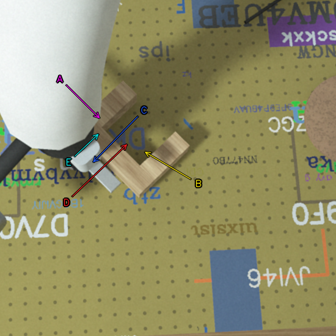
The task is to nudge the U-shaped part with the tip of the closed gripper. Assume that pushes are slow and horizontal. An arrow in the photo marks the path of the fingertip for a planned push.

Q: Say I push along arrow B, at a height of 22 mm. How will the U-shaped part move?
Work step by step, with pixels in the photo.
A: The push goes from (190, 179) to (145, 152).
In the photo, it goes mostly left.
The center of mass is at (126, 144).
The push's line passes through the center of mass.
Pushing left, through the center of mass, slides it with almost no turn.
Answer: It slides along with almost no turn.
